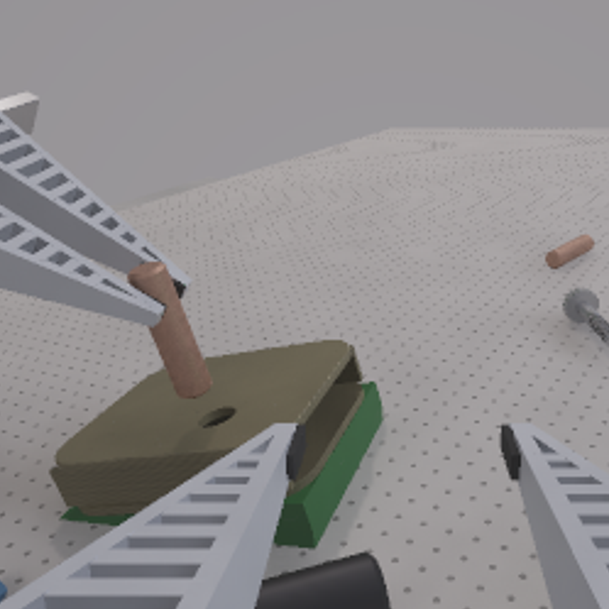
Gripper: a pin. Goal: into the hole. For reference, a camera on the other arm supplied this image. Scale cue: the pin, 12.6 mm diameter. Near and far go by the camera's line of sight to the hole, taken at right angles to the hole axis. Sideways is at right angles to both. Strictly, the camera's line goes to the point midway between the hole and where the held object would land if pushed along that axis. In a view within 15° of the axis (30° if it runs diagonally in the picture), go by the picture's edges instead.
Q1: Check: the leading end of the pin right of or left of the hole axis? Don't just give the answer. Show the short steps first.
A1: Tip at (196, 391), hole at (216, 417)
Gap along the axis ≈ 11.7 mm
Pushed straight in, it lands at (207, 419)
Its miss has a component of 9.7 px left
Scale that way ≈ 2.93 px/mm
Offset = 9.7 / 2.93 = 3.3 mm
So: left
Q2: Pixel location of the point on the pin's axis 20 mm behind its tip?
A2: (175, 341)
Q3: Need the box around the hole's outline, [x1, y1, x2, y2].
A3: [197, 407, 236, 427]
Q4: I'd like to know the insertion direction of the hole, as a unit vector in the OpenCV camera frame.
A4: [0.25, 0.90, 0.36]
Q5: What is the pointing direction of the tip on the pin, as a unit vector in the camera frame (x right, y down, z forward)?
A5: [0.21, 0.86, 0.46]
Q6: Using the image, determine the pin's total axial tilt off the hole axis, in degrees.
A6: 7
